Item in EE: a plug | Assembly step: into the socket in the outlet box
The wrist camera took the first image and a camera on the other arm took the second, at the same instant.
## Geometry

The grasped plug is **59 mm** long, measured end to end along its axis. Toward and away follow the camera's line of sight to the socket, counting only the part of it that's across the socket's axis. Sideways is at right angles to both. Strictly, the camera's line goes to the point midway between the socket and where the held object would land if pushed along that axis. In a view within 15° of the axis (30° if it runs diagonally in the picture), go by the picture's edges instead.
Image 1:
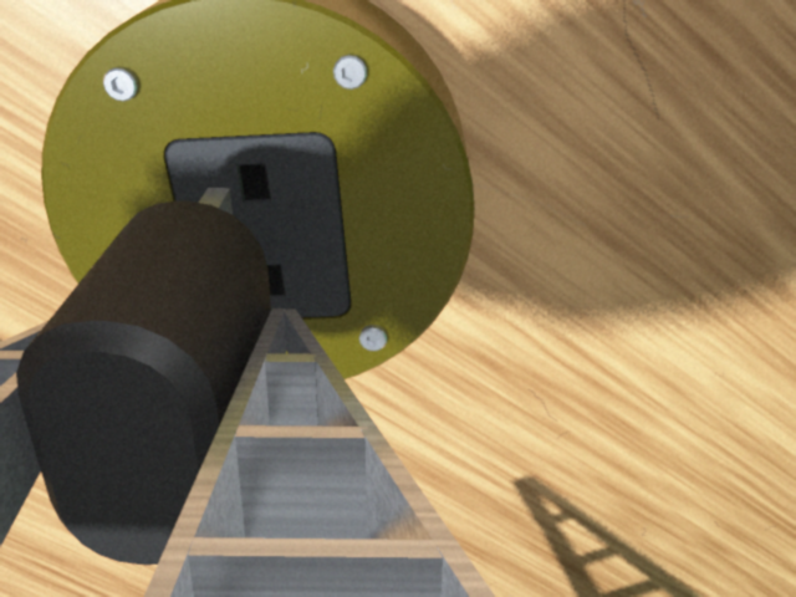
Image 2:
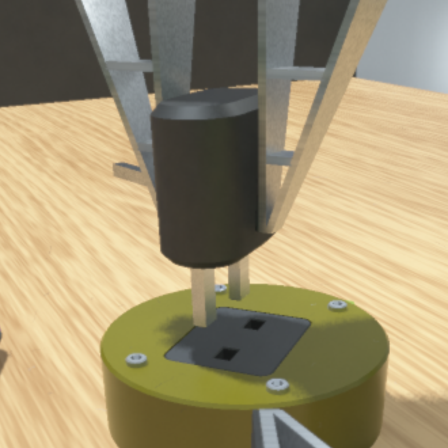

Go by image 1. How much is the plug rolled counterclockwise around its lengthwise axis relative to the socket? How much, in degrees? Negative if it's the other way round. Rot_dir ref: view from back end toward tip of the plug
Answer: -4
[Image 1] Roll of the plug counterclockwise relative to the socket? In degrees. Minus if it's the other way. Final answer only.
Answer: -4
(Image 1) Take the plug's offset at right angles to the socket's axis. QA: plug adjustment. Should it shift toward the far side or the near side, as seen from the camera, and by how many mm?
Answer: Near side, 3 mm
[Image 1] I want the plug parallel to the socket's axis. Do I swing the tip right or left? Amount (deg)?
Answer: left, 1 degree
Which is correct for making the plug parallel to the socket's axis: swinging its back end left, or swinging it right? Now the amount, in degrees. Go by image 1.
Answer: right, 1 degree
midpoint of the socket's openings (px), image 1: [262, 234]
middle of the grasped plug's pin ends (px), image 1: [227, 255]
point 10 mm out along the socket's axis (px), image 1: [253, 257]
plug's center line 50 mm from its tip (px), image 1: [144, 423]
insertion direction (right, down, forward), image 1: [0.01, -0.51, 0.86]
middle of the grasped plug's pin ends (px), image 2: [222, 310]
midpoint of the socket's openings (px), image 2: [240, 338]
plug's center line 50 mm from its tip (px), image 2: [216, 132]
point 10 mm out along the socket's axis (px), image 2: [240, 306]
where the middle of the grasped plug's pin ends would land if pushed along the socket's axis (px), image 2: [223, 335]
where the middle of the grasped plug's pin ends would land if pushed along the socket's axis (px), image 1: [235, 236]
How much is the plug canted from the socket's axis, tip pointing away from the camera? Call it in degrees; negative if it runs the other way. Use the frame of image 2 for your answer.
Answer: -1
